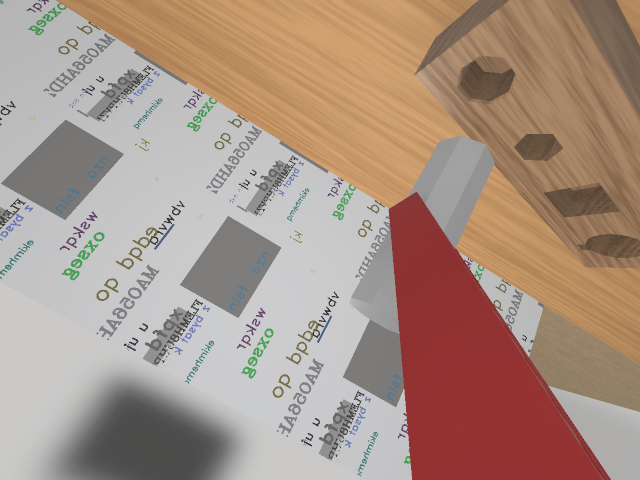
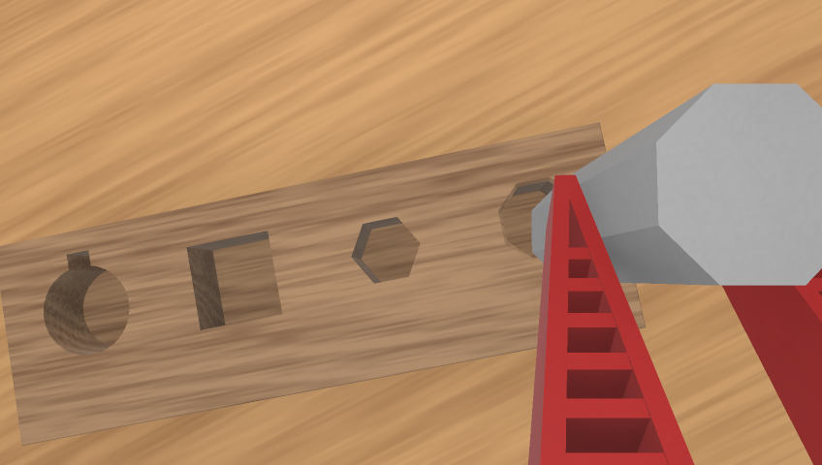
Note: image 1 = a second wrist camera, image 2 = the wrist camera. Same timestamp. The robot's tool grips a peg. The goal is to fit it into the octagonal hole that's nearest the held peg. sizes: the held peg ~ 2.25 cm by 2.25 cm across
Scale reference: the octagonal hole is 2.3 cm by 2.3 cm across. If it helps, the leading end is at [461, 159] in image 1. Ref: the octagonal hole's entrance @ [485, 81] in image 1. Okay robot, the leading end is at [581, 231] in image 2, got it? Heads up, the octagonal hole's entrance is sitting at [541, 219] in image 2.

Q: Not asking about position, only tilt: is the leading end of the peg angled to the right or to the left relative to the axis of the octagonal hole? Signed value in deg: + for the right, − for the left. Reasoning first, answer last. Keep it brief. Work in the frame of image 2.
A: Leading end at [581, 231]
50 mm back along its center line: [670, 207]
If it were straight, that would be at [648, 206]
The difference has a component of 22.8 px to the right
At about 6.9 px/mm, that's 22.8 / 6.9 = 3.3 mm
Its back end leans asin(3.3 / 50) = 4° that way, so its leading end points to the left
So: -4
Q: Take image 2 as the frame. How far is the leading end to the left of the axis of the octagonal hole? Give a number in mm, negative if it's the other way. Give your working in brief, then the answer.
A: Leading end at [581, 231], octagonal hole at [541, 219]
Gap along the axis ≈ 54.2 mm
Pushed straight in, it lands at [546, 244]
Its miss has a component of 5.5 px to the right
Scale that way ≈ 3.26 px/mm
Offset = 5.5 / 3.26 = 1.7 mm
So: -1.7
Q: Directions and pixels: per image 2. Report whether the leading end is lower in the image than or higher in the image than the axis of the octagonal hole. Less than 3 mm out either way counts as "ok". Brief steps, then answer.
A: Leading end at [581, 231], octagonal hole at [541, 219]
Gap along the axis ≈ 54.2 mm
Pushed straight in, it lands at [546, 244]
Its miss has a component of 25.0 px toward the bottom of the picture
Scale that way ≈ 3.21 px/mm
Offset = 25.0 / 3.21 = 7.8 mm
So: Lower
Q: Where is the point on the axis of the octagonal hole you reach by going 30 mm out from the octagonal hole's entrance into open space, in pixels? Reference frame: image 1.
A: [464, 125]
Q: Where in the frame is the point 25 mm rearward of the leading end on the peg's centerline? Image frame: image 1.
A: [438, 205]
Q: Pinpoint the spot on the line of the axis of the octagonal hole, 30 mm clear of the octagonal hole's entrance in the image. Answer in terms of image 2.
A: [556, 208]
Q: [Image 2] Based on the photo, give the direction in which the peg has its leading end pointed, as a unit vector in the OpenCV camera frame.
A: [0.00, 0.07, 1.00]
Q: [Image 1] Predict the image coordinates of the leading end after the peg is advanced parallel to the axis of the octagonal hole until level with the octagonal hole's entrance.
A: [501, 71]
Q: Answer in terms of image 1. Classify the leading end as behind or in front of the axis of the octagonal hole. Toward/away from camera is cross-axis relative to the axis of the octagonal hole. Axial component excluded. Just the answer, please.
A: In front
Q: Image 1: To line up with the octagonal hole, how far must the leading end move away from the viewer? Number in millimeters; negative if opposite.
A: 6.4
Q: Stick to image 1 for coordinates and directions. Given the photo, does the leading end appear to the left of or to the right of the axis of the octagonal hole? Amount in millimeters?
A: Right, 4.8 mm
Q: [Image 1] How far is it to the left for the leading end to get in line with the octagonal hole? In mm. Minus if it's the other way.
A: 4.8
